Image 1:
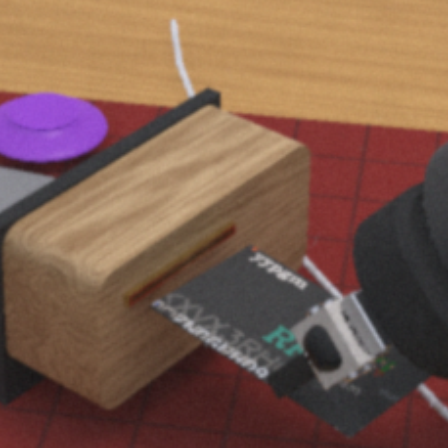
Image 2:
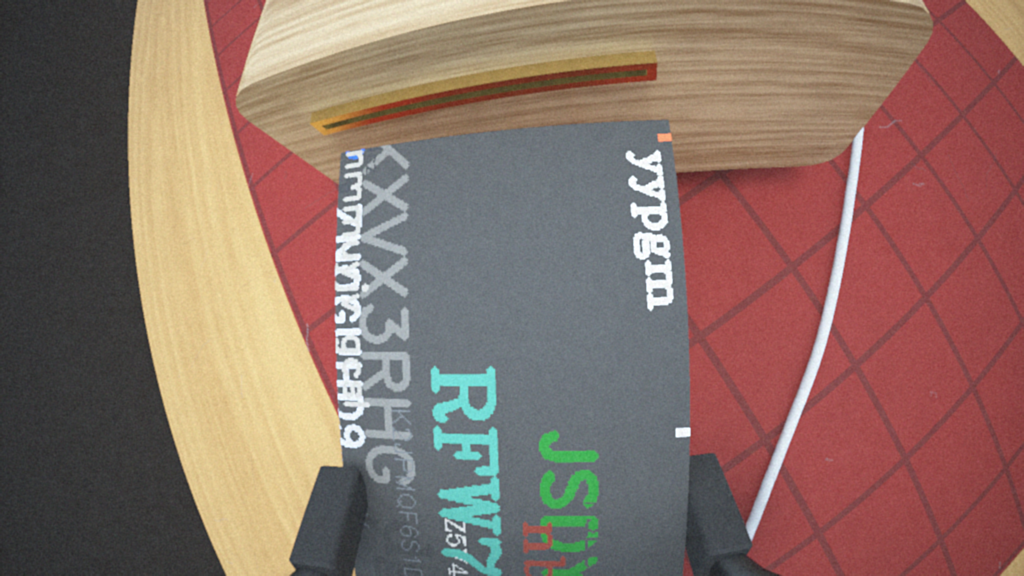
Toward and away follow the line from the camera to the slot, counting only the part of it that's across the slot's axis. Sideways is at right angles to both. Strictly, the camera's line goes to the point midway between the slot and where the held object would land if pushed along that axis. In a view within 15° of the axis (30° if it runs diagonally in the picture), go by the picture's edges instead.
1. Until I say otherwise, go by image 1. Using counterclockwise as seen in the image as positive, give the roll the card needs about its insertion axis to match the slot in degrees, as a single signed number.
3
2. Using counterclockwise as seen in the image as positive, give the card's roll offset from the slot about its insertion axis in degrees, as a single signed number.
-3
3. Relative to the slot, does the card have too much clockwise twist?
Yes.
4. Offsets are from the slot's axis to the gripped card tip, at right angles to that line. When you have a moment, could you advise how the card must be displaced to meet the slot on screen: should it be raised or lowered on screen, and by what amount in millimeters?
Raised, 0.6 mm
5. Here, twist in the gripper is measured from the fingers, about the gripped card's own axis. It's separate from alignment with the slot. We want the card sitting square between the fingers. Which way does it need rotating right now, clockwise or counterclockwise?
It needs rotating clockwise, by 10°.
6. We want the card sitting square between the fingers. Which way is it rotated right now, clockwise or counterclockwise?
Right now it's rotated counterclockwise, by 10°.
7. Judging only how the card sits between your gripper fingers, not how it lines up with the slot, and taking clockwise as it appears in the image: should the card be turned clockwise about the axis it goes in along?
Yes
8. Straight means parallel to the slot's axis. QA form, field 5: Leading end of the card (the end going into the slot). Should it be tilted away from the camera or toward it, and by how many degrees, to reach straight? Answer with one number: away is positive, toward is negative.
3°
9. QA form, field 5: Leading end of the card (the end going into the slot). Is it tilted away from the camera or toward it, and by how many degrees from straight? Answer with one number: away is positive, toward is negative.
-3°
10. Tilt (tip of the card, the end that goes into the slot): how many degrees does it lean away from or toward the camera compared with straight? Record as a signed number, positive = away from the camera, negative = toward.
-3°
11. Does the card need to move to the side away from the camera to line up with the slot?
No
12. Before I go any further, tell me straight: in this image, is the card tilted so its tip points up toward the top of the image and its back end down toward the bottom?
Yes
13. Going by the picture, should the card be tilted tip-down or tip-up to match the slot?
tip-down
